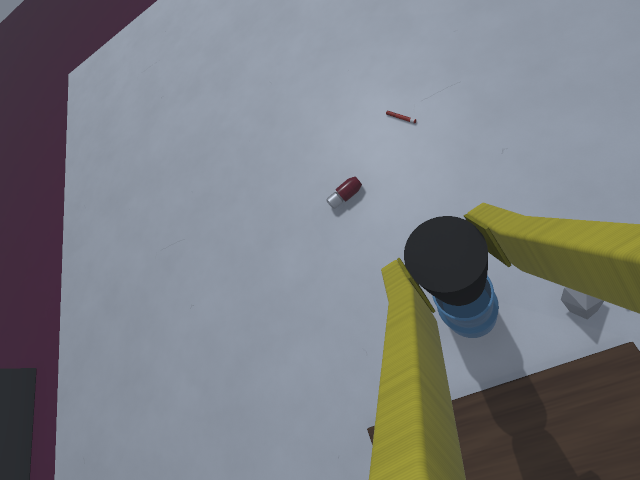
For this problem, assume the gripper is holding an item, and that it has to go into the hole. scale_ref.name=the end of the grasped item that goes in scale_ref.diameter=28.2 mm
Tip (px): [456, 279]
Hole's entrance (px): [461, 291]
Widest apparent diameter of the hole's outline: 58 px
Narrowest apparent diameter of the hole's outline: 52 px
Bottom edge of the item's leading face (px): [460, 305]
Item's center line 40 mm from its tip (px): [444, 255]
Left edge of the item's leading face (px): [430, 282]
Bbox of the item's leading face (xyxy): [430, 255, 485, 305]
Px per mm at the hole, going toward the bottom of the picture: 1.9
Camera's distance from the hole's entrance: 20.5 cm

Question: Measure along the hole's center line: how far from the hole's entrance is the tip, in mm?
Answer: Can't tell exactly when looking along the axis: about 11 to 32 mm. A side view would settle it.
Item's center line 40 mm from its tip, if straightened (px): [448, 258]
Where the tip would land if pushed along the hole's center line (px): [460, 289]
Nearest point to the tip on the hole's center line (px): [458, 281]

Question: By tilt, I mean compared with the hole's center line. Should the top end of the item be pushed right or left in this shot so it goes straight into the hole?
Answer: Right.

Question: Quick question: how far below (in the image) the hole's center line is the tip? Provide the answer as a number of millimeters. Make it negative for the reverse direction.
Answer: -0.8
